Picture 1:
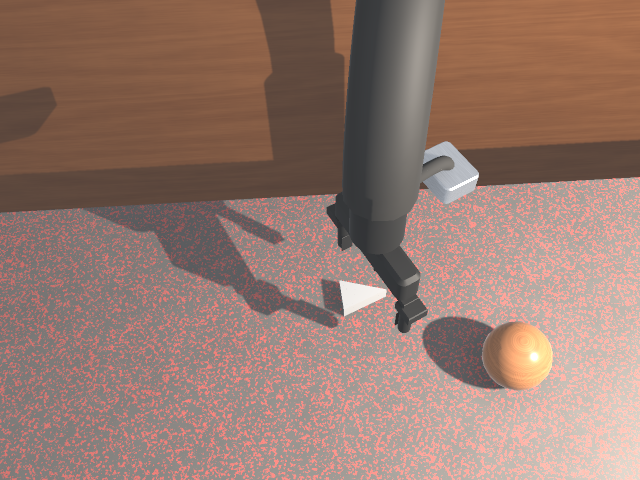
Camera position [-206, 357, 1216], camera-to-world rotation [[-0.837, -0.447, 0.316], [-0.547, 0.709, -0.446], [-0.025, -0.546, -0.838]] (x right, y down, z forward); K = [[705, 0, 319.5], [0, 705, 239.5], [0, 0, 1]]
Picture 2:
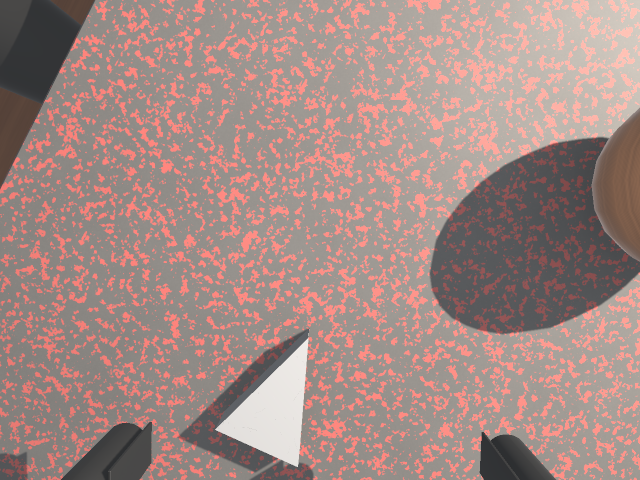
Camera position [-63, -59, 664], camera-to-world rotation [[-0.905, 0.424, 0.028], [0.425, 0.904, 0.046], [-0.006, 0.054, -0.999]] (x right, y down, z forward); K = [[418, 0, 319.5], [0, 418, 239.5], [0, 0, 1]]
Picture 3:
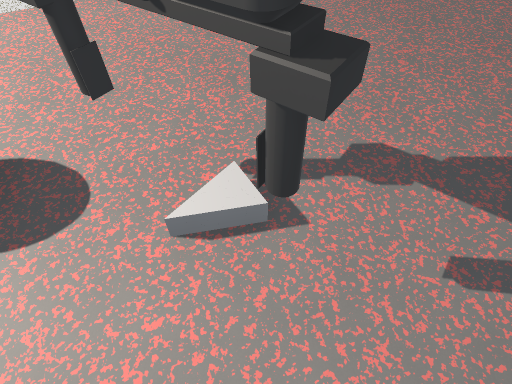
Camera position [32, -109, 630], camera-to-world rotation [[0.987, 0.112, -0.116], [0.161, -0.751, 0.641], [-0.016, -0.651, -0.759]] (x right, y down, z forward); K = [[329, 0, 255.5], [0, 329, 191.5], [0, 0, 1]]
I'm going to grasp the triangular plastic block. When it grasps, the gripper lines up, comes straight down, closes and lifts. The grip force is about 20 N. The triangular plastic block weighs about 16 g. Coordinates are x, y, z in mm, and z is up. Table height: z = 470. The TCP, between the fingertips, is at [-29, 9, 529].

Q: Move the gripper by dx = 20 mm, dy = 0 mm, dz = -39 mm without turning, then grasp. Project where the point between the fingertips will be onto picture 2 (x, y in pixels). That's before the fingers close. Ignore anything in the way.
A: [275, 415]

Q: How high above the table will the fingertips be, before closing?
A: 20 mm

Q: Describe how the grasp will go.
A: A finger catches its edge, and pushes it aside.

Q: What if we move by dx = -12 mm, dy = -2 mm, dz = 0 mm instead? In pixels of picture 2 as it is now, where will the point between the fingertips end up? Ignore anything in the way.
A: [345, 428]
